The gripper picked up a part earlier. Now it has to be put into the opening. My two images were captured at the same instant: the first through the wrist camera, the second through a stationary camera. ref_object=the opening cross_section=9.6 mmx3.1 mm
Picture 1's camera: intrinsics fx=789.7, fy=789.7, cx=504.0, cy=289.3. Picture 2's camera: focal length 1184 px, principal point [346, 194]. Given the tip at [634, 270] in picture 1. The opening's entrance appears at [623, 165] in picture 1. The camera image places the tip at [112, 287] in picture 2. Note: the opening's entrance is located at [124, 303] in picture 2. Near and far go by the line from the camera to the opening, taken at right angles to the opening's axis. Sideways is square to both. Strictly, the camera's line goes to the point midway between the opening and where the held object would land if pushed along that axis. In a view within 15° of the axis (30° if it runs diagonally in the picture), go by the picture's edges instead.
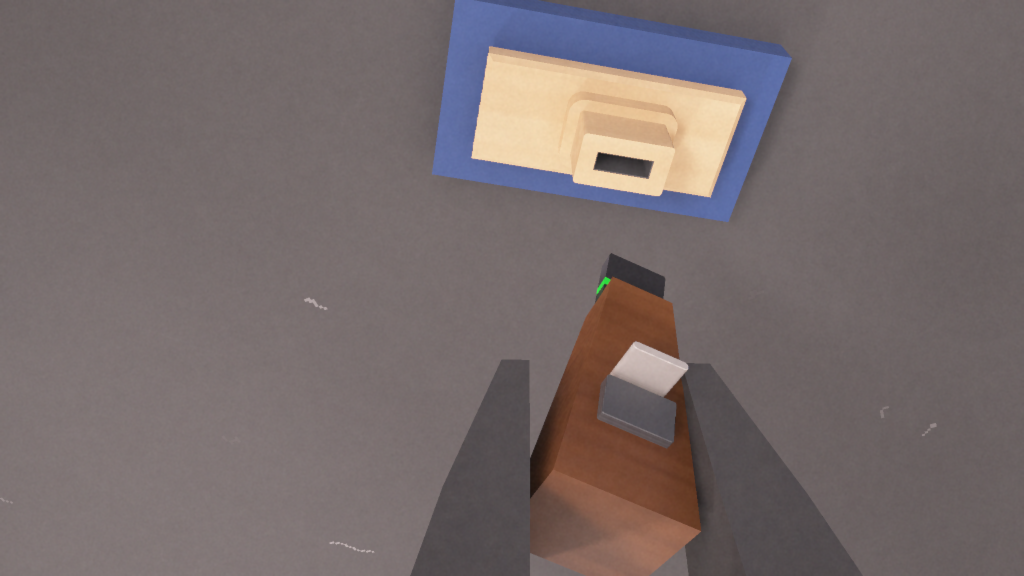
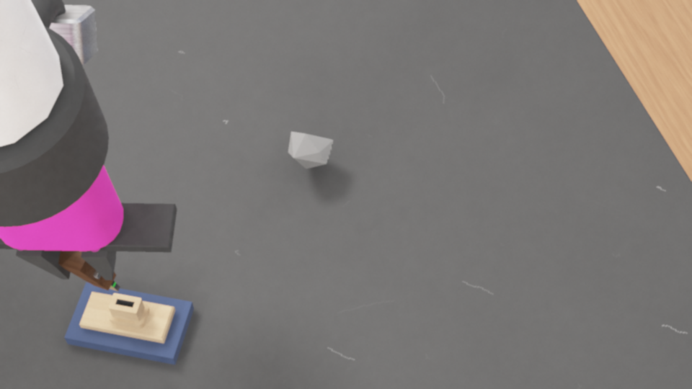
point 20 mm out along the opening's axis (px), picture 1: [637, 224]
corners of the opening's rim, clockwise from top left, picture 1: [598, 152], [653, 161], [648, 178], [594, 169]
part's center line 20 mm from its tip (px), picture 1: [619, 368]
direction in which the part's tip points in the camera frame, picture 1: [0.22, -0.65, 0.73]
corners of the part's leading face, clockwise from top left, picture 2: [106, 282], [120, 287], [118, 291], [104, 286]
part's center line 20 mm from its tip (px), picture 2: [95, 271]
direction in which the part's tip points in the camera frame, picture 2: [0.24, 0.45, 0.86]
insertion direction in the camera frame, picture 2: [0.04, 0.55, 0.83]
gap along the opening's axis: 26 mm
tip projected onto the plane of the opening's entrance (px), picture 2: [122, 310]
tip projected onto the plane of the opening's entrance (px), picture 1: [616, 188]

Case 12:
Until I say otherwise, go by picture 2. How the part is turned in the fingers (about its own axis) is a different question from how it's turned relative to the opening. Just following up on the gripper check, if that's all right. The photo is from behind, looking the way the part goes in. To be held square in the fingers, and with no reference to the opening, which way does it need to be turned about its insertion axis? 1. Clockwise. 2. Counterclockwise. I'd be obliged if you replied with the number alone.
2

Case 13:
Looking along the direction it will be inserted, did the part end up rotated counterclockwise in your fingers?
No

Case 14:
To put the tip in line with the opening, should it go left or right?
right

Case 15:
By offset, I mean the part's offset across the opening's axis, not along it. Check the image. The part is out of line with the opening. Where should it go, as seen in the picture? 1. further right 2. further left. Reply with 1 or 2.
1

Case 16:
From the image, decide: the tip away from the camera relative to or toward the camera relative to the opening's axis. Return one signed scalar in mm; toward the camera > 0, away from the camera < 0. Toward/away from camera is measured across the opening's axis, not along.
4

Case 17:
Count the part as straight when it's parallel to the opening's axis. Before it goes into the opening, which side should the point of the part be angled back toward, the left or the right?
It should be angled back toward the left.

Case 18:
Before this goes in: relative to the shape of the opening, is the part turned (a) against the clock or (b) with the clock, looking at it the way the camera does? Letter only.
b

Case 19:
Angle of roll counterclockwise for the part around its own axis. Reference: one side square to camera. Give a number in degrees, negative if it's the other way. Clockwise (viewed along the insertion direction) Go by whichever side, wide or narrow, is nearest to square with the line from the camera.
19.8
